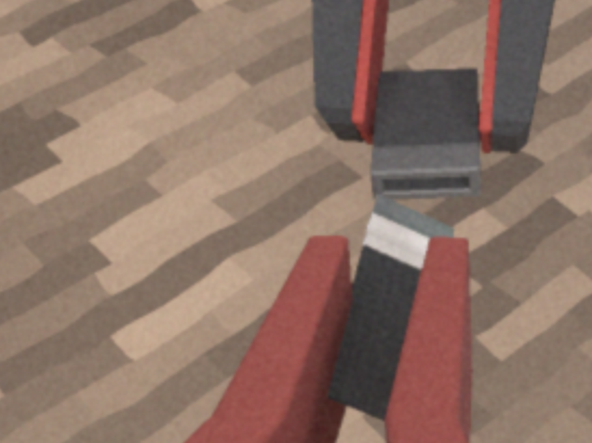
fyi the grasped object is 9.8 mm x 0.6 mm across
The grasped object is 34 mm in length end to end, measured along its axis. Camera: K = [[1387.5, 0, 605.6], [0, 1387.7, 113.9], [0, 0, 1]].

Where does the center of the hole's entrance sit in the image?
[426, 185]
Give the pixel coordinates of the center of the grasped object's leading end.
[415, 213]
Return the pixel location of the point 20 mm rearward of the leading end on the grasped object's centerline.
[391, 321]
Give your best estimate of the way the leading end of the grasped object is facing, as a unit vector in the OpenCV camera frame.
[0.00, -0.49, 0.87]
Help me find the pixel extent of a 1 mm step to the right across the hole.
7.7
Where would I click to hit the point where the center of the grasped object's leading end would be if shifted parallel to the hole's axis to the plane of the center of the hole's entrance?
[419, 114]
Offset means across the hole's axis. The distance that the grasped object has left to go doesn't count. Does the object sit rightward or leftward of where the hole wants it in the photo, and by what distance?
Leftward, 1 mm
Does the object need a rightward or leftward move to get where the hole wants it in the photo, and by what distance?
Rightward, 1 mm
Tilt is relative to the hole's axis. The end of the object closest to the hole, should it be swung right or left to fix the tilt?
It should be swung left.
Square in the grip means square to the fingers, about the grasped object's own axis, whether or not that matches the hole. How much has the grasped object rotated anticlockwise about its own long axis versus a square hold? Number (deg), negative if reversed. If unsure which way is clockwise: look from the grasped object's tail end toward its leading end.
-29
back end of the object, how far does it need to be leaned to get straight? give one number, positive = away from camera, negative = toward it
+6°
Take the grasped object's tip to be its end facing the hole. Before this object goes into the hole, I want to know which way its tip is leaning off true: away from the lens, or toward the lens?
Away from the lens
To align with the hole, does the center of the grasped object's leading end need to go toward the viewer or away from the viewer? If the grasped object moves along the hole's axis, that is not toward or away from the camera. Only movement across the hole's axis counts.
Away
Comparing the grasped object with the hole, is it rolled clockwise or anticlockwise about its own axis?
Clockwise
